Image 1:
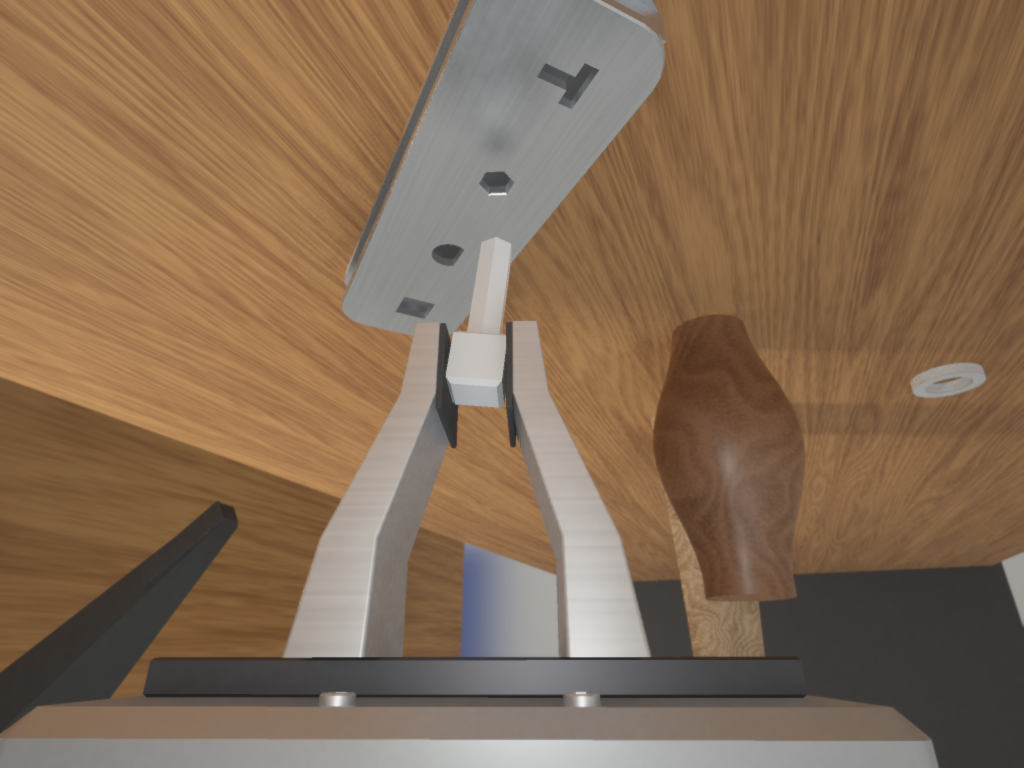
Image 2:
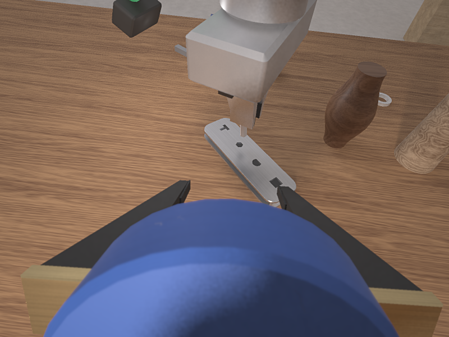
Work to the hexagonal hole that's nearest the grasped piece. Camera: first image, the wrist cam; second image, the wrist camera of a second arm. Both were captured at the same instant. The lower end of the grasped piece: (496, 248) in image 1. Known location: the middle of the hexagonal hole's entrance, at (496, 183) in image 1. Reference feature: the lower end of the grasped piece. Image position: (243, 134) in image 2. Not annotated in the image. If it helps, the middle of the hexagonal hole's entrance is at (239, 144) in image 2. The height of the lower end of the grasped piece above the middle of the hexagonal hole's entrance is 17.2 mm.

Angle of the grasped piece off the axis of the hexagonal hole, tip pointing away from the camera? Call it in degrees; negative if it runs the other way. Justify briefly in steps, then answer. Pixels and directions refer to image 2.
If it were straight, the grasped piece would be seen about 46° from end-on
It's seen about 42° from end-on
Its rear end leans 46 - 42 = 4° nearer to the camera, so its tip points further from the camera
=> 4
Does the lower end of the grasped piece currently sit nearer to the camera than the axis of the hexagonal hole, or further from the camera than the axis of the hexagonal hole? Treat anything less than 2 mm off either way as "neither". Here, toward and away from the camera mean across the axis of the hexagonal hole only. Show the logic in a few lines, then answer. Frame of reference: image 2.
Image 2: tip at (243, 134), hexagonal hole at (239, 144)
Image 1: tip at (496, 248), hexagonal hole at (496, 183)
Let g be the gap along the axis, d the offset away from image 2's camera, and s the offset to the right in image 2
s ≈ 2.8 mm
In image 2 it looks 11.3 mm out along the axis: 0.69 g + 0.72 d = 11.3
In image 1 it looks 14.4 mm out along the axis: 0.73 g - 0.26 d + 0.64 s = 14.4
Solving: g = 17.0 mm, d = -0.6 mm
=> neither
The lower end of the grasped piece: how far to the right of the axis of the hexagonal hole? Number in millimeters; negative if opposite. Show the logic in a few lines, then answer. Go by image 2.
Tip at (243, 134), hexagonal hole at (239, 144)
Gap along the axis ≈ 17.2 mm
Pushed straight in, it lands at (241, 145)
Its miss has a component of 2.4 px to the right
Scale that way ≈ 0.88 px/mm
Offset = 2.4 / 0.88 = 2.7 mm
=> 2.7
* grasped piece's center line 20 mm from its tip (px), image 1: (486, 319)
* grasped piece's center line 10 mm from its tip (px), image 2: (243, 128)
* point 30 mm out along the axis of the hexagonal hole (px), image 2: (242, 125)
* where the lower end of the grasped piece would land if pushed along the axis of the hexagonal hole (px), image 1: (497, 192)
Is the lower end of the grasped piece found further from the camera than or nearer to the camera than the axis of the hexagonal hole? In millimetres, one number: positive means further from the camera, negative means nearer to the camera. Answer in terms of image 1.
2.9
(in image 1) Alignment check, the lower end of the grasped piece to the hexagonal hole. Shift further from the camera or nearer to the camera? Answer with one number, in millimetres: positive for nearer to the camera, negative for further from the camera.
2.9
